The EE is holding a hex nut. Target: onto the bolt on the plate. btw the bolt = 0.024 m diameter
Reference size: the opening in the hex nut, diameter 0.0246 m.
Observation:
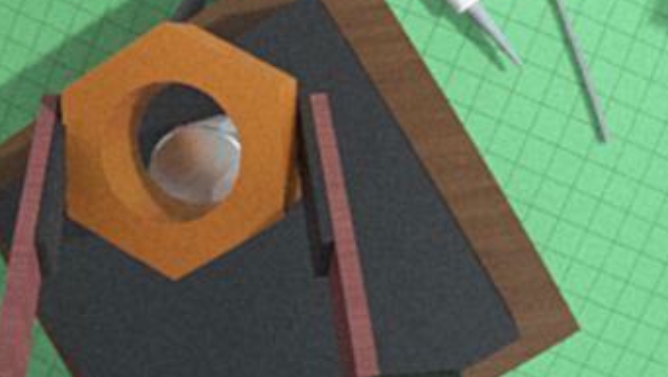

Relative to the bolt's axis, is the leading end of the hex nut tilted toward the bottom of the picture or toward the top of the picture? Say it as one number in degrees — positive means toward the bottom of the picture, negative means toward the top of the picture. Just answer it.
-1
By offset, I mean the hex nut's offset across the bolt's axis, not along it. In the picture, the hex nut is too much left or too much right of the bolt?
Too much right
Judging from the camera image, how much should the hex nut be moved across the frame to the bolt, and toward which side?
3.6 mm toward the left
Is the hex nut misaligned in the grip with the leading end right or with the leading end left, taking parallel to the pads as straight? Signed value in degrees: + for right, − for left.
15
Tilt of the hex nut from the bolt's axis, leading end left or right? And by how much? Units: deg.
0°
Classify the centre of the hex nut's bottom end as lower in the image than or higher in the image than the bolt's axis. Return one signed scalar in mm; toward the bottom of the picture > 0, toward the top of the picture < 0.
-9.5
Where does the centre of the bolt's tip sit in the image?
(198,179)
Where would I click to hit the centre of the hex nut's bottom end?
(198,140)
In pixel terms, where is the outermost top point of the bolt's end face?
(198,128)
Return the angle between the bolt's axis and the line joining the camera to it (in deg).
16°
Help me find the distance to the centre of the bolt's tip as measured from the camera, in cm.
18.0 cm
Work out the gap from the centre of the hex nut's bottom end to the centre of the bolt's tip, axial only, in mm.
14.0 mm
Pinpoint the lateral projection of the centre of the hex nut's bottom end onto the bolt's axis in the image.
(180,188)
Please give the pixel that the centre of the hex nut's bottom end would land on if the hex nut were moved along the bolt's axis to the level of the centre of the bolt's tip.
(215,134)
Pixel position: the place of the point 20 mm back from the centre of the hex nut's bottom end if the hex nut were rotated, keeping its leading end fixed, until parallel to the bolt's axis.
(169,150)
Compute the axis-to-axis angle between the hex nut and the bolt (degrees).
1°
